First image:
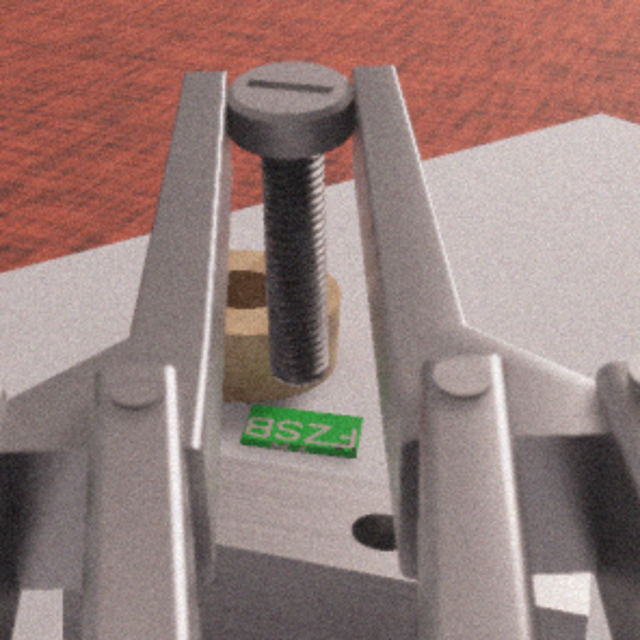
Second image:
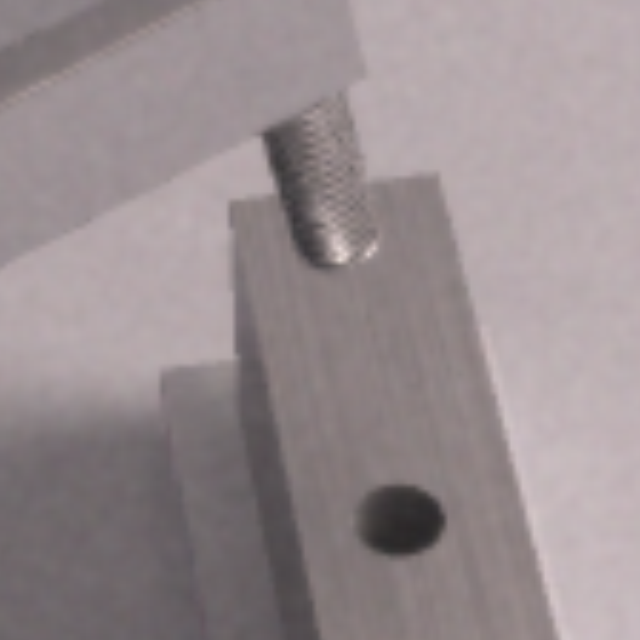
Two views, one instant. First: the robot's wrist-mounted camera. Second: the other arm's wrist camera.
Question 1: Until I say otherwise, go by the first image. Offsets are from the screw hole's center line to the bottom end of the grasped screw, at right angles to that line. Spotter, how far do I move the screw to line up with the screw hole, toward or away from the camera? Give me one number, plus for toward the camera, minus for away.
-1.6 mm

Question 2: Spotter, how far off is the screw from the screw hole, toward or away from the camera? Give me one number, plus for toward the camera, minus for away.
+1.6 mm

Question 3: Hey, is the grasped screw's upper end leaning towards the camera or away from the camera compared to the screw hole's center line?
Towards

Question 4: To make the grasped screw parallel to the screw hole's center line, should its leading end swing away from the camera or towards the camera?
Towards

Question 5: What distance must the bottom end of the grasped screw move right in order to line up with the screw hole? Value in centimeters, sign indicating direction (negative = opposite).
1.26

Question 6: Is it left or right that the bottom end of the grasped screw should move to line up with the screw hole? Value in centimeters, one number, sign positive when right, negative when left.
1.26
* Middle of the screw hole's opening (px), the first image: [382, 531]
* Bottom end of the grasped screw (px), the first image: [299, 368]
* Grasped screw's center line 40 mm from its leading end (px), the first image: [290, 100]
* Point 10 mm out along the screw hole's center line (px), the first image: [387, 469]
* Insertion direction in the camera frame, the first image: [-0.04, 0.95, 0.30]
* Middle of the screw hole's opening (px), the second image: [398, 520]
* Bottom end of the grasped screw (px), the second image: [338, 241]
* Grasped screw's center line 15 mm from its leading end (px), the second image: [304, 119]
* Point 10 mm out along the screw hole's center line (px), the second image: [400, 450]
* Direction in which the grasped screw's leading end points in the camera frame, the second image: [0.23, 0.51, 0.83]
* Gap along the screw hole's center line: 2.51 cm
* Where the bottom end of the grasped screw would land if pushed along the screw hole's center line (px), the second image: [339, 427]
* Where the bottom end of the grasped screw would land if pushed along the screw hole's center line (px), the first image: [290, 530]
